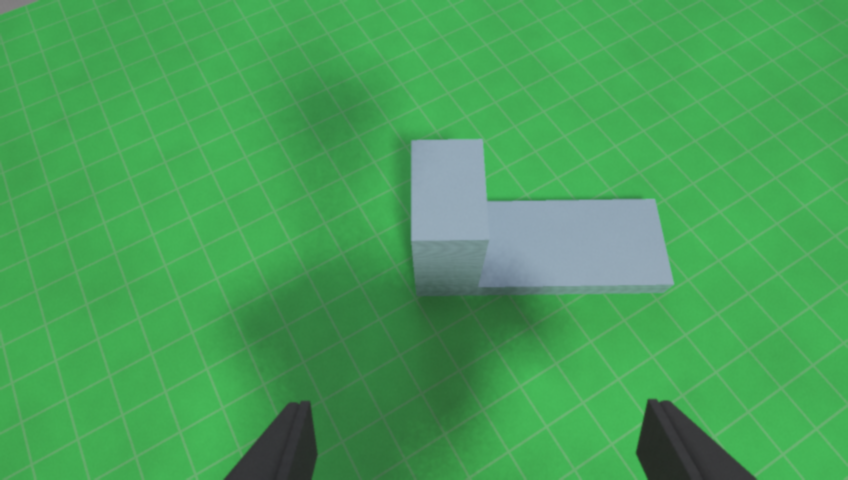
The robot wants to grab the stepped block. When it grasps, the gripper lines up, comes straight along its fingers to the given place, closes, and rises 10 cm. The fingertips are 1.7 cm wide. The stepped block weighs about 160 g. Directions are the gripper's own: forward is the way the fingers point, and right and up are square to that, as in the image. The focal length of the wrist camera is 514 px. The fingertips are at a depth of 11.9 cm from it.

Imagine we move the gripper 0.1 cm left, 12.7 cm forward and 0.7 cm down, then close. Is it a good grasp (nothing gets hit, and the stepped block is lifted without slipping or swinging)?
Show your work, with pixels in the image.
Open fingertips: [369, 230] and [532, 228]
Their height above the table: 4.6 cm
Way in: clear.
The fingers overlap it by 2.8 cm from their tips.
Width at the pads: 3.1 cm
Once gripped, the pads press on it head-on.
Weight: about 160 g
Center of mass: [493, 233]
The pads can hold that.
Answer: Yes
